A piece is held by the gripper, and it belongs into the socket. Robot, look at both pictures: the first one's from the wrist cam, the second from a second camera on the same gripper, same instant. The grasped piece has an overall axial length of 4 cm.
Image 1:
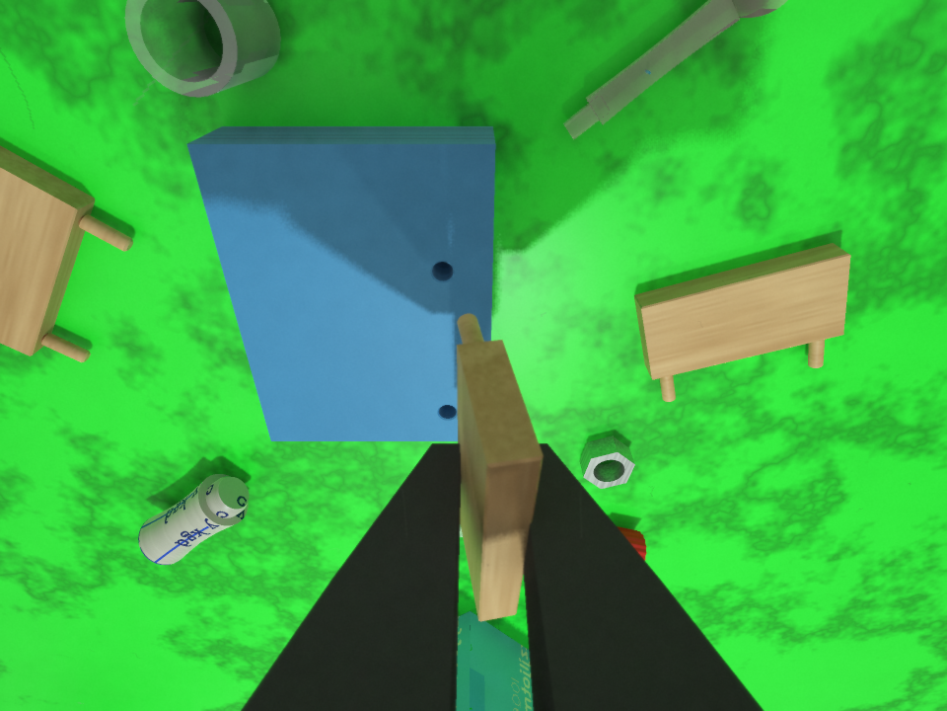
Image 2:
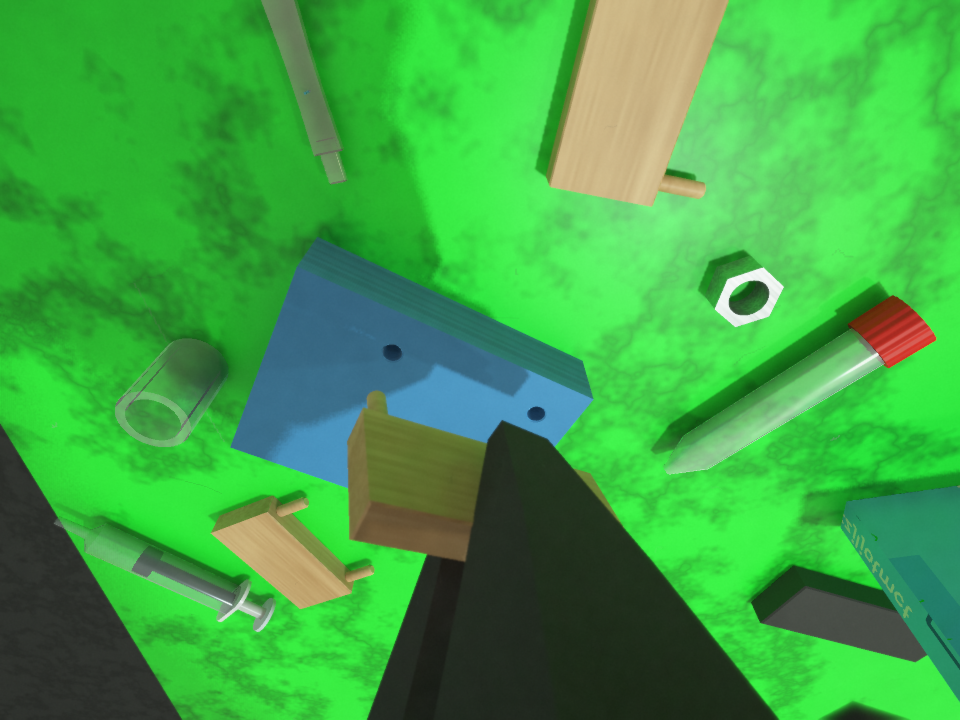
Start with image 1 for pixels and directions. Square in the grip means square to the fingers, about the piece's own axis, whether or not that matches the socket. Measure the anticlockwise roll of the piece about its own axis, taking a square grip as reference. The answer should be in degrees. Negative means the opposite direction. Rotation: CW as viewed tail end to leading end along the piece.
-1
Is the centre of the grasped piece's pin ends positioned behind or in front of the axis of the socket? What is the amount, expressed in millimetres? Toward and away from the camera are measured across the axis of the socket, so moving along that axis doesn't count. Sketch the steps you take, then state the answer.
Image 1: leading end at (466, 396), socket at (445, 348)
Image 2: leading end at (466, 424), socket at (467, 385)
Let g be the gap along the axis, d the offset away from image 1's camera, and s the offset to the right in image 1
s ≈ 5.8 mm
In image 1 it looks 10.7 mm out along the axis: 0.55 g + 0.84 d - 0.03 s = 10.7
In image 2 it looks 0.2 mm across the axis (right is positive): 0.87 d + 0.49 s = 0.2
Solving: g = 24.4 mm, d = -3.0 mm
So: 3.0 mm in front
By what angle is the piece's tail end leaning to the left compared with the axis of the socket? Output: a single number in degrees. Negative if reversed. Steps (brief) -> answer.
Leading end at (466, 396)
30 mm back along its center line: (493, 509)
If it were straight, that would be at (464, 496)
The difference has a component of 31.1 px to the right
At about 5.3 px/mm, that's 31.1 / 5.3 = 5.9 mm
Its tail end leans asin(5.9 / 30) = 11° that way, so its leading end points to the left
So: -11
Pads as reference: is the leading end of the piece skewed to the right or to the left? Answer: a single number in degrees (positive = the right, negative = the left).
-11
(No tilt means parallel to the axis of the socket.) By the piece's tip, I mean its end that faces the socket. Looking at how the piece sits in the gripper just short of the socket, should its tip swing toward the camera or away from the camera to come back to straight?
Its tip should swing 8° away from the camera.
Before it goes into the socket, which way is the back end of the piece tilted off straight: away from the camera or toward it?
The back end is tilted 8° away from the camera.
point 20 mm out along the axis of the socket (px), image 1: (441, 393)
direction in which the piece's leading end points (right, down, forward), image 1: [-0.19, -0.67, 0.72]
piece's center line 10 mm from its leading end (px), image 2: (475, 450)
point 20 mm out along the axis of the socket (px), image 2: (465, 432)
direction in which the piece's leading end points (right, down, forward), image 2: [-0.22, -0.46, 0.86]
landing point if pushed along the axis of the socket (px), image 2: (468, 365)
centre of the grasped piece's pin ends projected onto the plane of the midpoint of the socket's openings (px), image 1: (467, 340)
